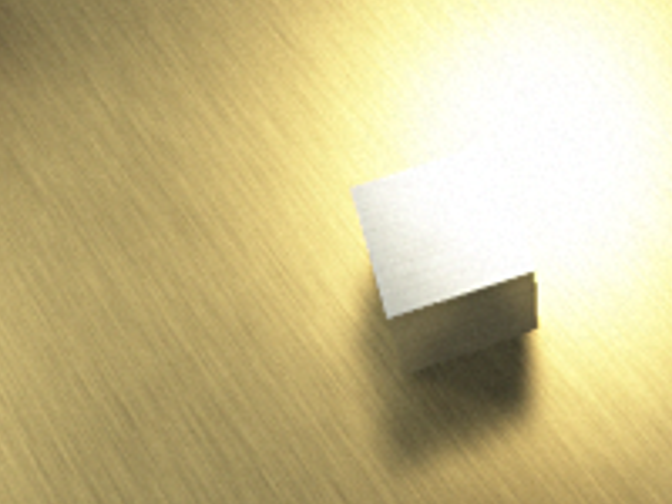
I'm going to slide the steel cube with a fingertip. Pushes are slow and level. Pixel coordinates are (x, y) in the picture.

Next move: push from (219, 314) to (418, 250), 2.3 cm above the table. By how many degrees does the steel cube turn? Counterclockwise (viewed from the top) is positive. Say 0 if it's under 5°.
0
